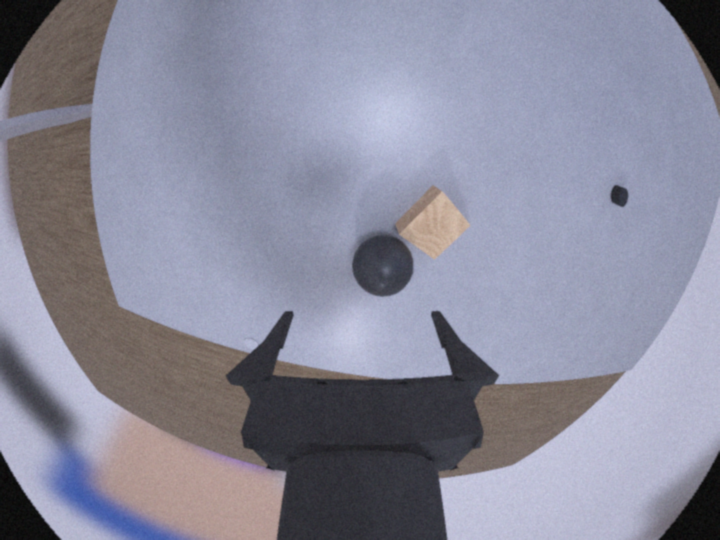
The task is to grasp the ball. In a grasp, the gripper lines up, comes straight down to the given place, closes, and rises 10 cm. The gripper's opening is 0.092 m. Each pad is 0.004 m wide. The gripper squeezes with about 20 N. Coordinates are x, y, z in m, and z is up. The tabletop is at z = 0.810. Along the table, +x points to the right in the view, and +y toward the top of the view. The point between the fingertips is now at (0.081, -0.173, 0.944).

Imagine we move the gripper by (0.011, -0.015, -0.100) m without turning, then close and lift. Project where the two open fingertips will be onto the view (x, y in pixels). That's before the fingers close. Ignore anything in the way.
(328, 263) and (416, 262)

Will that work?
Yes
